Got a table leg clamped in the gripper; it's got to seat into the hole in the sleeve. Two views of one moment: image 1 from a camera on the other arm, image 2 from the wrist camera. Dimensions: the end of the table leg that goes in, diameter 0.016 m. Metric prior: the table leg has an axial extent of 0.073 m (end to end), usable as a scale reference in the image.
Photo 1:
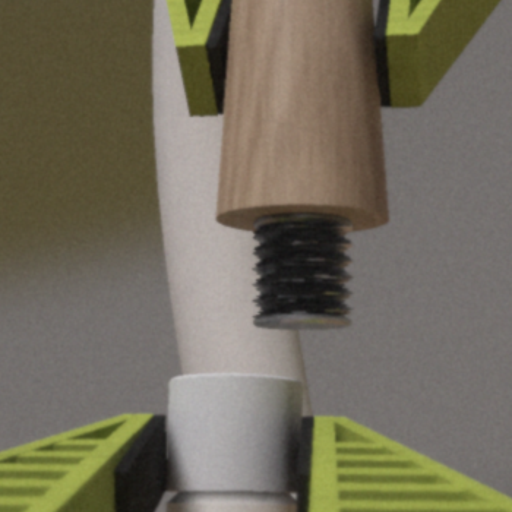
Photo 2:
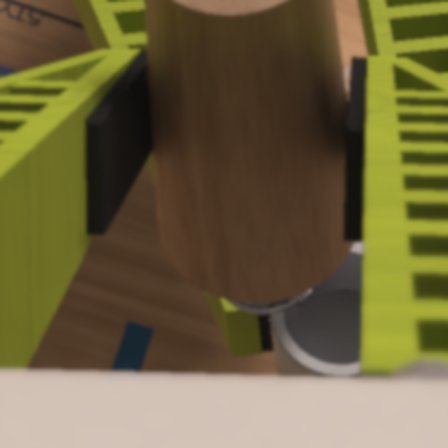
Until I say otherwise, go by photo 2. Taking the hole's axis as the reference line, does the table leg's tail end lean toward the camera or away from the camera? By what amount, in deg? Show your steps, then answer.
If it were straight, the table leg would be seen about 21° from end-on
It's seen about 26° from end-on
Its tail end leans 26 - 21 = 5° away from the camera, so its tip points toward the camera
So: away, 5°
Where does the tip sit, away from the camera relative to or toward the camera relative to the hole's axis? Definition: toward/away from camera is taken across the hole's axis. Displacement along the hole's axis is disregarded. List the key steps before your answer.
Photo 2: tip at (265, 265), hole at (341, 306)
Photo 1: tip at (302, 326), hole at (236, 381)
Let g be the gap along the axis, d the offset away from photo 2's camera, and s the offset to the right in photo 2
s ≈ -10.6 mm
In photo 2 it looks 5.8 mm out along the axis: 0.33 g + 0.94 d + 0.07 s = 5.8
In photo 1 it looks 8.8 mm out along the axis: 0.99 g + 0.12 d - 0.01 s = 8.8
Solving: g = 8.3 mm, d = 4.0 mm
So: away
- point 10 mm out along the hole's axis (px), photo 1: (237, 319)
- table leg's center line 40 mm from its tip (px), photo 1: (302, 70)
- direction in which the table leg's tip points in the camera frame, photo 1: [0.00, 1.00, -0.02]
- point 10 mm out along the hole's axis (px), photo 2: (341, 282)
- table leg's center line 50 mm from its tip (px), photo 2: (246, 68)
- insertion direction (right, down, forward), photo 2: [-0.02, 0.51, 0.86]
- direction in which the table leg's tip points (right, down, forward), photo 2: [-0.02, 0.59, 0.81]
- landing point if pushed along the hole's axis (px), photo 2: (267, 285)
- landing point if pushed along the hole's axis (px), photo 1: (301, 378)
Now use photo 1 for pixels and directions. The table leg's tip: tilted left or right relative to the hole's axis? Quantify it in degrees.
right, 1°
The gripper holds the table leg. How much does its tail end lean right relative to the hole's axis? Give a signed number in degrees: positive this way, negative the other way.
-1
